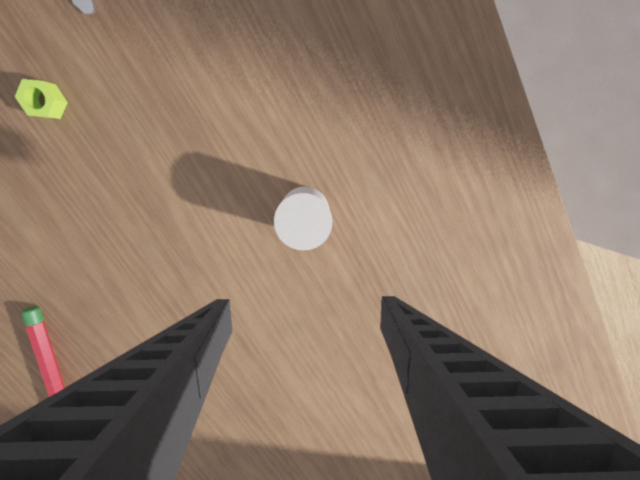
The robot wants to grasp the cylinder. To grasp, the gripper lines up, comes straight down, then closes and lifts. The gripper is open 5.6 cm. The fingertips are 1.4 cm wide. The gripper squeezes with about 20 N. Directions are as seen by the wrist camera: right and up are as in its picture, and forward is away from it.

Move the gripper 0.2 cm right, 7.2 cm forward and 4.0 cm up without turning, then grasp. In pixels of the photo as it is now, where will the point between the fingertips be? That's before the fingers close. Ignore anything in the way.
(314, 219)

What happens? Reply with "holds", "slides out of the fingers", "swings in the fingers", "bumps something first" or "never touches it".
holds
